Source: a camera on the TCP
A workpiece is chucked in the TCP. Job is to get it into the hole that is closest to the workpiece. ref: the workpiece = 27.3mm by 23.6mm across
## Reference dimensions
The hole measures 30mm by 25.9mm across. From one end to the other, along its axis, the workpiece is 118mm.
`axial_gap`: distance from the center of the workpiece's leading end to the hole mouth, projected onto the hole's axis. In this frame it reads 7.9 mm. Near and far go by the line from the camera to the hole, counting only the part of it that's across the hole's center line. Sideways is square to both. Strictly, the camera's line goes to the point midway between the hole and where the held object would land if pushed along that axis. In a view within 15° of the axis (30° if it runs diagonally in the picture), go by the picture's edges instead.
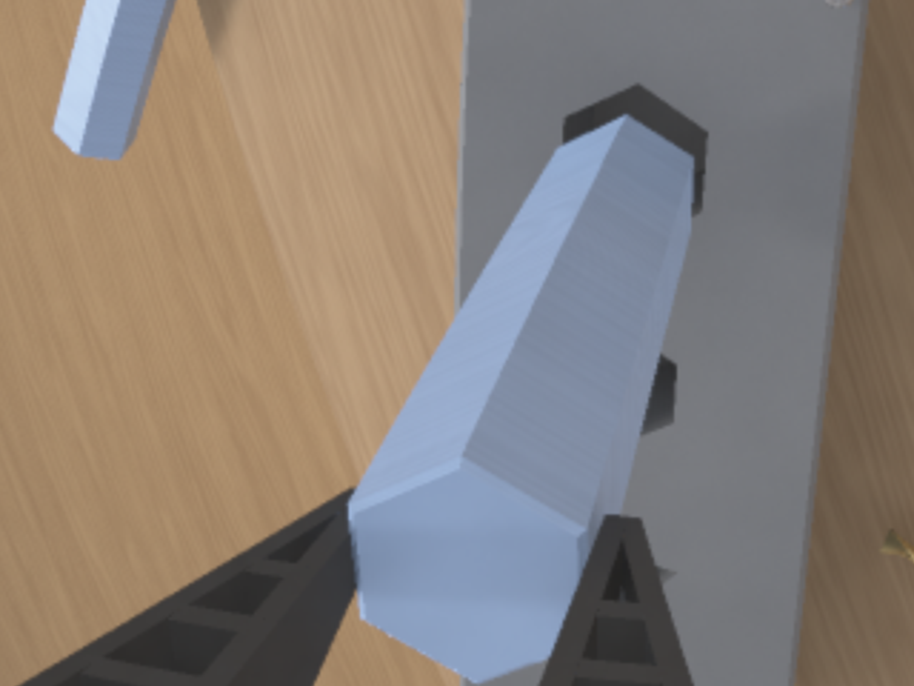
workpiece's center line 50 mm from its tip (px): [577, 303]
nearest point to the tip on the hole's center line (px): [626, 177]
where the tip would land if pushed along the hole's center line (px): [631, 176]
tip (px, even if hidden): [624, 189]
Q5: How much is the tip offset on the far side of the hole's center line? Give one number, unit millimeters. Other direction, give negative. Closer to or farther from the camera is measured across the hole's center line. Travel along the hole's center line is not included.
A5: +2.0
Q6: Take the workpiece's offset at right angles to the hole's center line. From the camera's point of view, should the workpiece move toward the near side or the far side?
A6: Toward the near side.
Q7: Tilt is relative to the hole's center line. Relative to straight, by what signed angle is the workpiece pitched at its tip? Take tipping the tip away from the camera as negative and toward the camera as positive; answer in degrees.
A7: +2°
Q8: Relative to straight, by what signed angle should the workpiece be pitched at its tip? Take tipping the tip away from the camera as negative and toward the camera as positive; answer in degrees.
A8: -2°
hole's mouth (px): [632, 165]
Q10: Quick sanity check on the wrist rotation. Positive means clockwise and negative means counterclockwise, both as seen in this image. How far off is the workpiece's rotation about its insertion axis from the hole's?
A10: -2°
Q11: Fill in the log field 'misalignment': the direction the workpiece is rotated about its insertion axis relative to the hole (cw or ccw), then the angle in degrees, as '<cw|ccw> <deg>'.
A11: ccw 2
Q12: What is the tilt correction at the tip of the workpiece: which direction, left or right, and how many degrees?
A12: Right, 2°
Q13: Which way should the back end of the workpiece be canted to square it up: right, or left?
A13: It should be canted left.
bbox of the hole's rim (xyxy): [559, 87, 707, 241]
